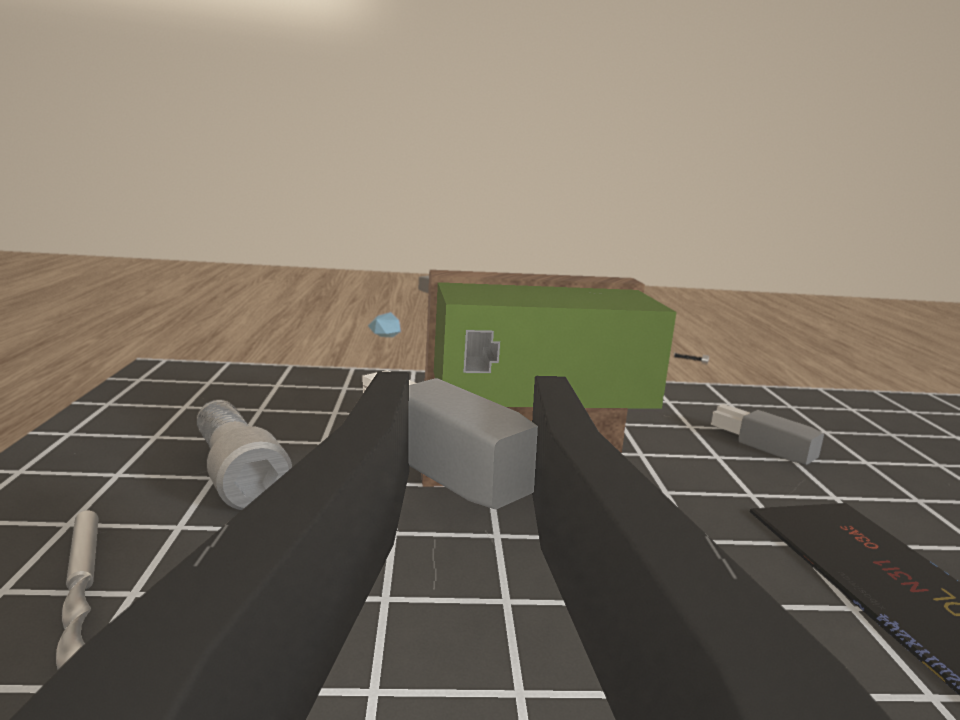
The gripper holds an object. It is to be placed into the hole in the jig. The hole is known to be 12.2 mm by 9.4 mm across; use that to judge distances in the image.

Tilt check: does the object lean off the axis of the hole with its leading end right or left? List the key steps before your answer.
Leading end at [374, 396]
30 mm back along its center line: [460, 439]
If it were straight, that would be at [372, 452]
The difference has a component of 86.6 px right
At about 5.2 px/mm, that's 86.6 / 5.2 = 16.7 mm
Its tail end leans asin(16.7 / 30) = 34° that way, so its leading end points left
Answer: Left
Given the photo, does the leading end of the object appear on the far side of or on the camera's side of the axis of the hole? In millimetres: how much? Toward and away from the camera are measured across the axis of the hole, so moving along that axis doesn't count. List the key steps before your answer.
Leading end at [374, 396], hole at [478, 351]
Gap along the axis ≈ 45.8 mm
Pushed straight in, it lands at [376, 341]
Its miss has a component of 31.3 px towards the camera
Scale that way ≈ 3.23 px/mm
Offset = 31.3 / 3.23 = 9.7 mm
Answer: Camera's side, 9.7 mm
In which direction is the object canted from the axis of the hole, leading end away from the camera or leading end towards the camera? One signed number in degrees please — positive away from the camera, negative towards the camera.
-9
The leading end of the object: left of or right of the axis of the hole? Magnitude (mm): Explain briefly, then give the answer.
Leading end at [374, 396], hole at [478, 351]
Gap along the axis ≈ 45.8 mm
Pushed straight in, it lands at [376, 341]
Its miss has a component of 97.3 px left
Scale that way ≈ 3.38 px/mm
Offset = 97.3 / 3.38 = 28.8 mm
Answer: Left, 28.8 mm
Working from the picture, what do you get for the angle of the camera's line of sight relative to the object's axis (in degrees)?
39 deg
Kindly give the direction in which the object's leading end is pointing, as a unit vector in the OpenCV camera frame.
[-0.67, -0.25, 0.70]
